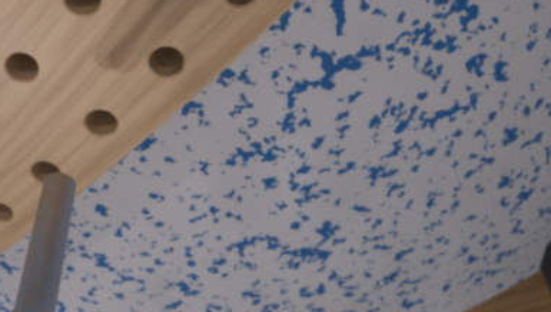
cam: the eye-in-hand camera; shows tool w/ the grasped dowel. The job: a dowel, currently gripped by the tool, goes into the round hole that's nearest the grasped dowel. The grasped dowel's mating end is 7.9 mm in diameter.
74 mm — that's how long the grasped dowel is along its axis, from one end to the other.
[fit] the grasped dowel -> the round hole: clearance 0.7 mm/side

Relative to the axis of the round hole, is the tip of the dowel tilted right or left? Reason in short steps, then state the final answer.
Tip at x=60, y=182
30 mm back along its center line: x=40, y=281
If it were straight, that would be at x=32, y=281
The difference has a component of 8.0 px right
At about 4.98 px/mm, that's 8.0 / 4.98 = 1.6 mm
Its tail end leans asin(1.6 / 30) = 3° that way, so its tip points left
=> Left
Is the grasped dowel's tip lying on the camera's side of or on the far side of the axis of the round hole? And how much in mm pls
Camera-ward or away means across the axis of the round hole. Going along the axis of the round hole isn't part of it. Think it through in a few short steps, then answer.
Tip at x=60, y=182, round hole at x=101, y=123
Gap along the axis ≈ 29.8 mm
Pushed straight in, it lands at x=79, y=108
Its miss has a component of 9.8 px towards the camera
Scale that way ≈ 2.74 px/mm
Offset = 9.8 / 2.74 = 3.6 mm
=> 3.6 mm to the camera's side
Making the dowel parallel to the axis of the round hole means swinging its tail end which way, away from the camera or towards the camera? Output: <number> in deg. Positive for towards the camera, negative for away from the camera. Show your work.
Tip at x=60, y=182
30 mm back along its center line: x=40, y=281
If it were straight, that would be at x=32, y=281
The difference has a component of 1.2 px towards the camera
At about 2.64 px/mm, that's 1.2 / 2.64 = 0.5 mm
Its tail end leans asin(0.5 / 30) = 1° that way, so its tip points away from the camera
=> -1
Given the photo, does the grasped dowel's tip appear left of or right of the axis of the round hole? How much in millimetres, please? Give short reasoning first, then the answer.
Tip at x=60, y=182, round hole at x=101, y=123
Gap along the axis ≈ 29.8 mm
Pushed straight in, it lands at x=79, y=108
Its miss has a component of 24.1 px left
Scale that way ≈ 3.53 px/mm
Offset = 24.1 / 3.53 = 6.8 mm
=> 6.8 mm left
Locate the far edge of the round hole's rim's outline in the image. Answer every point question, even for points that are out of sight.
x=98, y=135
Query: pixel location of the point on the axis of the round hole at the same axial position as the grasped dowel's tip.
x=85, y=198
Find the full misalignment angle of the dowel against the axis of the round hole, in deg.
3
